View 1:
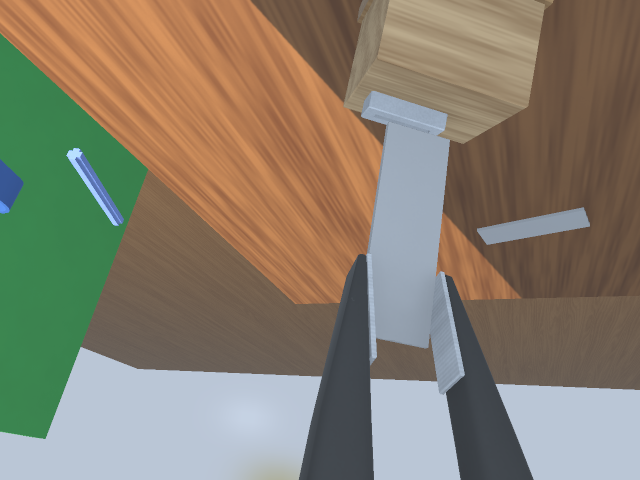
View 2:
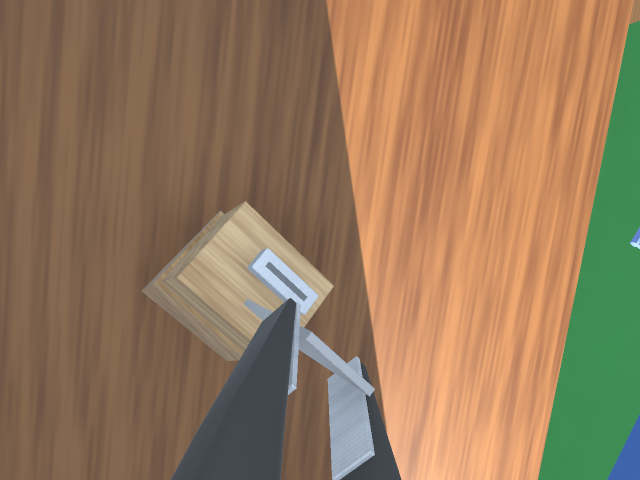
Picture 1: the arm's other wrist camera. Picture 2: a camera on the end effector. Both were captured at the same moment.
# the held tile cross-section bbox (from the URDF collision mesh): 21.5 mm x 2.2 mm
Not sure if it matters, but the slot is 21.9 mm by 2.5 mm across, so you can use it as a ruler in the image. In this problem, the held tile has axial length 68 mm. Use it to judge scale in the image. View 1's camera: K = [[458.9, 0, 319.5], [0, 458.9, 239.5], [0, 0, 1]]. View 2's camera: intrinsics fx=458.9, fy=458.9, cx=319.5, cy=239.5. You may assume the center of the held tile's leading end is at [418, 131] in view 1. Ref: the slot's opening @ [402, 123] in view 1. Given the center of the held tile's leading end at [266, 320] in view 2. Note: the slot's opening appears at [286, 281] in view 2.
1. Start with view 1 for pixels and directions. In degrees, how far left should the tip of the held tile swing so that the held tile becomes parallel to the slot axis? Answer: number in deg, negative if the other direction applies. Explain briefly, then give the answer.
Tip at [418, 131]
50 mm back along its center line: [399, 280]
If it were straight, that would be at [388, 282]
The difference has a component of 9.6 px right
At about 3.35 px/mm, that's 9.6 / 3.35 = 2.9 mm
Its tail end leans asin(2.9 / 50) = 3° that way, so its tip points left
Answer: -3
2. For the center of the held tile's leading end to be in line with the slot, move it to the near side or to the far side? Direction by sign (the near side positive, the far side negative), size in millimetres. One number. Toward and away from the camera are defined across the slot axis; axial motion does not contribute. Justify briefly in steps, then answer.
View 1: tip at [418, 131], slot at [402, 123]
View 2: tip at [266, 320], slot at [286, 281]
Let g be the gap along the axis, d the offset away from view 1's camera, and s the offset to the right in view 1
s ≈ 6.0 mm
In view 1 it looks 1.6 mm out along the axis: 0.92 g + 0.4 d - 0.01 s = 1.6
In view 2 it looks 13.1 mm across the axis (down is positive): -0.89 d - 0.46 s = 13.1
Solving: g = 9.6 mm, d = -17.8 mm
Answer: -17.8
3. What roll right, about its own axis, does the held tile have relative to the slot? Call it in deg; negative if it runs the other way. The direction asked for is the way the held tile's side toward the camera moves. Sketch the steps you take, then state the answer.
Across its tip, its midline runs from [387, 122] to [448, 140]
Matched to the slot, that would run from [387, 122] to [448, 140]
So it's rolled about 0°
Answer: 0
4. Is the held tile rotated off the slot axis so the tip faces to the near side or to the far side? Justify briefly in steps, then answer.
If it were straight, the held tile would be seen about 67° from end-on
It's seen about 59° from end-on
Its tail end leans 67 - 59 = 8° to the near side, so its tip points to the far side
Answer: Far side
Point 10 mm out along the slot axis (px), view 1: [396, 149]
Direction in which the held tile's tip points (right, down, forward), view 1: [0.17, -0.94, 0.29]
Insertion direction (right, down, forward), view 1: [0.21, -0.97, 0.14]
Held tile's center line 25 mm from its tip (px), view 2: [286, 332]
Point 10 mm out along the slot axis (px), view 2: [297, 280]
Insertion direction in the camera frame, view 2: [-0.46, 0.12, 0.88]
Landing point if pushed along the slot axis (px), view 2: [257, 319]
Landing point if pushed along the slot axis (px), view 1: [423, 104]
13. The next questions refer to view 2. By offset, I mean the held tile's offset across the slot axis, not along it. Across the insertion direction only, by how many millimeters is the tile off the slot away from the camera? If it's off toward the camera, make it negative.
-12.3 mm
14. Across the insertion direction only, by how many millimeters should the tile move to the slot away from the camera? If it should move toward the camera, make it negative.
+12.3 mm
